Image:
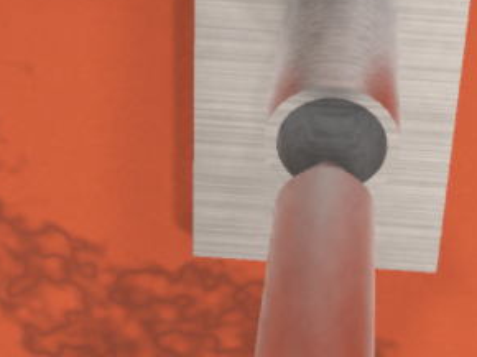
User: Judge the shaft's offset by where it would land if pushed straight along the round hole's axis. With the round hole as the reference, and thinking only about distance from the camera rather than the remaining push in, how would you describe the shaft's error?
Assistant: Closer to the camera than the target
